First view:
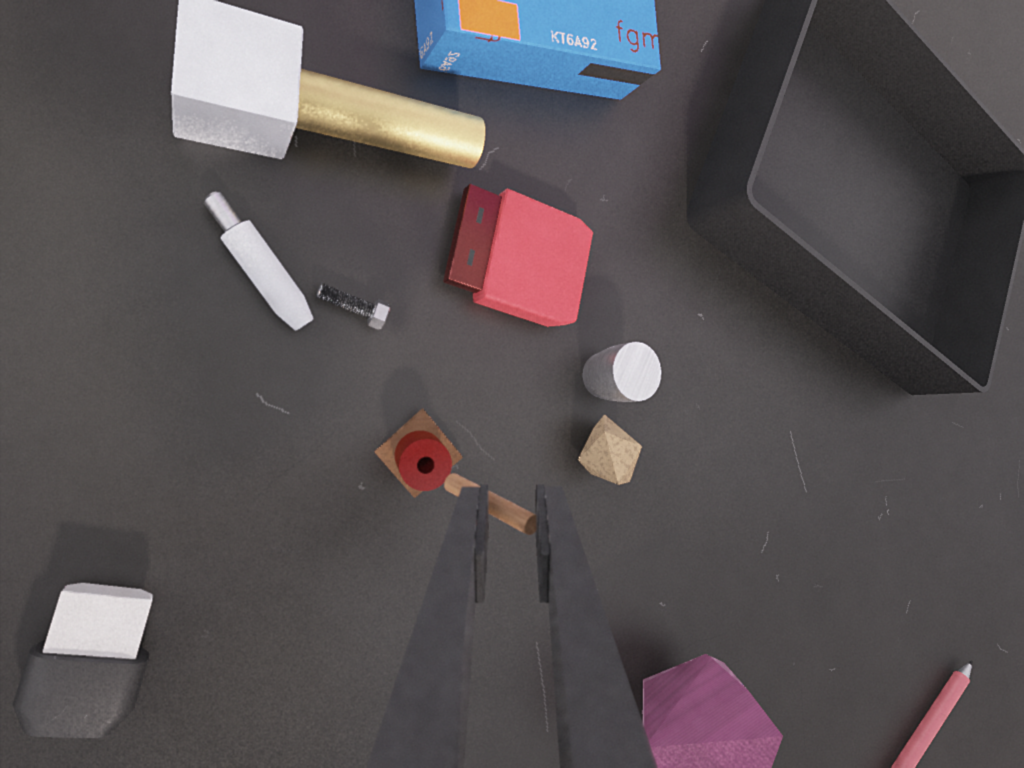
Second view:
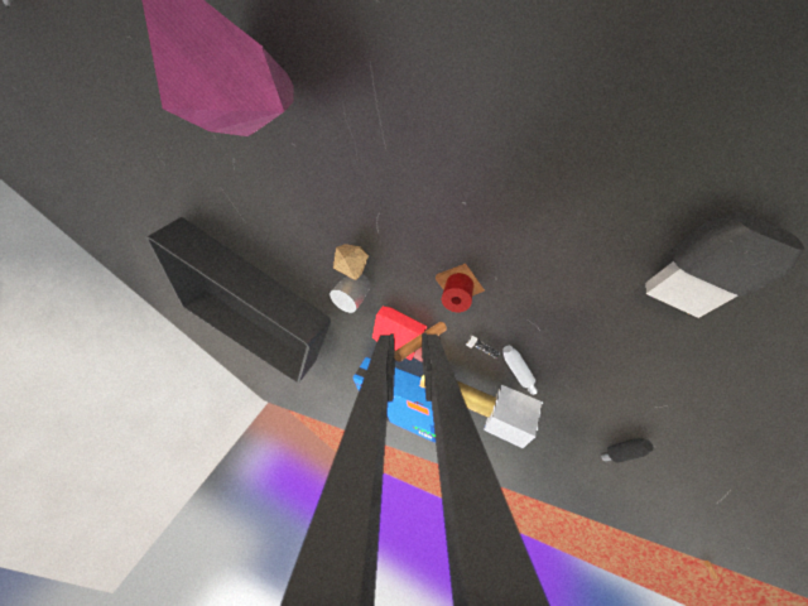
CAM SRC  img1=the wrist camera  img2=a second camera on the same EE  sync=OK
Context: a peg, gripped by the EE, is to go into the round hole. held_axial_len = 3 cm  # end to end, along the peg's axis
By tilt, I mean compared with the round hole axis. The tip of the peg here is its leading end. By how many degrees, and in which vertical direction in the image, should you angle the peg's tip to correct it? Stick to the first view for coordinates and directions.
8° down

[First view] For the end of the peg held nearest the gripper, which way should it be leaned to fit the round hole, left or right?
left

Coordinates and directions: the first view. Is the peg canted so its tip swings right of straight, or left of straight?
Left
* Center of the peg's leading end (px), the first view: (451, 482)
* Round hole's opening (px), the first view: (425, 465)
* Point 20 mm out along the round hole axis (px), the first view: (436, 482)
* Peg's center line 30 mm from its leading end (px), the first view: (531, 524)
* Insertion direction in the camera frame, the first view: [-0.26, -0.11, 0.96]
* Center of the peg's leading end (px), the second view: (442, 326)
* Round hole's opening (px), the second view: (456, 300)
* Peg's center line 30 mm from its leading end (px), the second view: (397, 356)
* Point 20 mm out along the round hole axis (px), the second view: (450, 326)
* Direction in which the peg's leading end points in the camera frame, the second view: [0.68, -0.34, 0.65]
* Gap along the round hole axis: 0.021 m
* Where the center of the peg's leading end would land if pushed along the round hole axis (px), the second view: (448, 299)
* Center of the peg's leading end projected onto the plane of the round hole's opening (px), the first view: (439, 464)

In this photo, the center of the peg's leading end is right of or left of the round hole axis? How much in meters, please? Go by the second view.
Left, 0.004 m

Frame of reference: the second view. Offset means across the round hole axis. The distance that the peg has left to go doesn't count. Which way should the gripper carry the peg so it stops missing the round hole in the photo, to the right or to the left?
It should carry it to the right.
